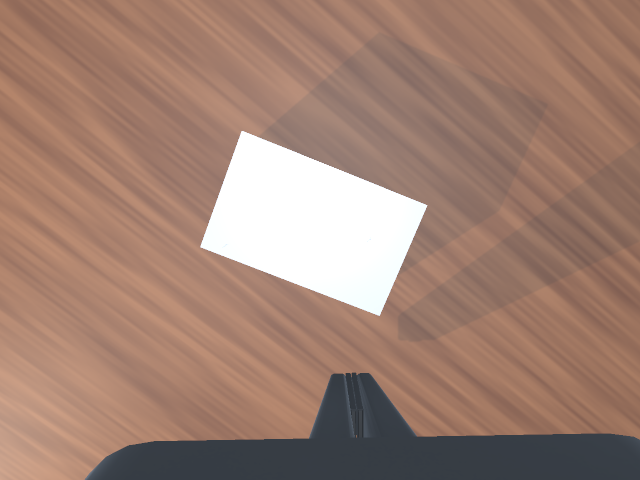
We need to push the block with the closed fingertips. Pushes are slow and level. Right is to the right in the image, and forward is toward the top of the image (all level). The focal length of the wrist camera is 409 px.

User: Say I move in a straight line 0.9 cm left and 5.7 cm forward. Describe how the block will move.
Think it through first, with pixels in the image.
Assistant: The push goes from (350, 385) to (325, 229).
In the image, it goes mostly up.
The center of mass is at (313, 222).
The push's line passes right of the center of mass.
Pushing up, right of the center of mass, turns it counterclockwise.
Answer: It slides, and turns counterclockwise by about 25° (seen from above).

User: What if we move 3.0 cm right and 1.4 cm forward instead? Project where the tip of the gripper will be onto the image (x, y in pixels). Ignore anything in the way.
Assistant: (436, 349)
